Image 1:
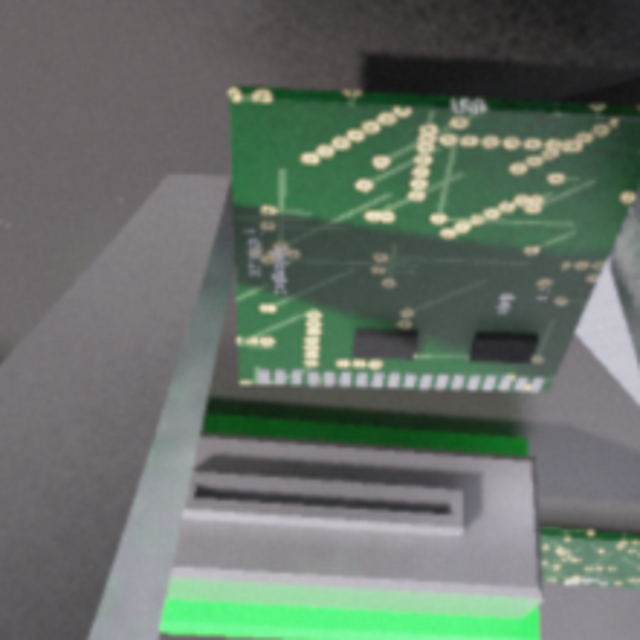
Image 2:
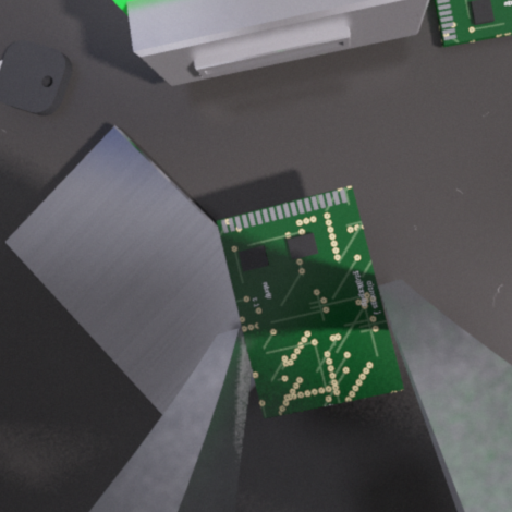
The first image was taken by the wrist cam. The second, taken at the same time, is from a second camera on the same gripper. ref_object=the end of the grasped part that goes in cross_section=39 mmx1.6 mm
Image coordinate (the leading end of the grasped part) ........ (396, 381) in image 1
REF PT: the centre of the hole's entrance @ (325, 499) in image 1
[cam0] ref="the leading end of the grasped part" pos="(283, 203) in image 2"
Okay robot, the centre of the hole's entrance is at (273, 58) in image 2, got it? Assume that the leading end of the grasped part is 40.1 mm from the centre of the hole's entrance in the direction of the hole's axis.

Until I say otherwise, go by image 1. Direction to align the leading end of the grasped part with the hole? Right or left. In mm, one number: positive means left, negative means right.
+3.3

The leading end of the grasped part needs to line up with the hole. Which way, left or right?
left

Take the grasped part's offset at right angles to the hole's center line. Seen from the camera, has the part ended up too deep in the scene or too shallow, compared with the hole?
Too deep

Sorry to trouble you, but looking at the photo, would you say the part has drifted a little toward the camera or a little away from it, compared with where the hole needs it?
away

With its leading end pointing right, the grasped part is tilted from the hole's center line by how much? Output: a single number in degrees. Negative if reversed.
+4.7

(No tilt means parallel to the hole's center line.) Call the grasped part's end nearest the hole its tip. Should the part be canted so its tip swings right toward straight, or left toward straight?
Left

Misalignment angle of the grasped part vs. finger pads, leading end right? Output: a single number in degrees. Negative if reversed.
-3.6

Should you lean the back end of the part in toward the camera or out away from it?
toward

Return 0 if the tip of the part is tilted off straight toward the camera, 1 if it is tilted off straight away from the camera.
0
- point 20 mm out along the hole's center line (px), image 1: (341, 456)
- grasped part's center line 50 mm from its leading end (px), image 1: (444, 143)
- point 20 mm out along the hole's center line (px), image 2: (285, 127)
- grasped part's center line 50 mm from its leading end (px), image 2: (327, 381)
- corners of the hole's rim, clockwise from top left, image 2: (204, 71), (343, 41), (343, 45), (206, 74)
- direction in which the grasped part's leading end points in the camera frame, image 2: [-0.24, -0.97, 0.04]
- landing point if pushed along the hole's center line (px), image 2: (260, 66)
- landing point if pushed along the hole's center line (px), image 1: (355, 481)

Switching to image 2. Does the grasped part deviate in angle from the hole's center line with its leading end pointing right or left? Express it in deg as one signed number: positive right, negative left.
-4.3

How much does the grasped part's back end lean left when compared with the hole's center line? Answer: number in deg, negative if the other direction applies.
-4.3
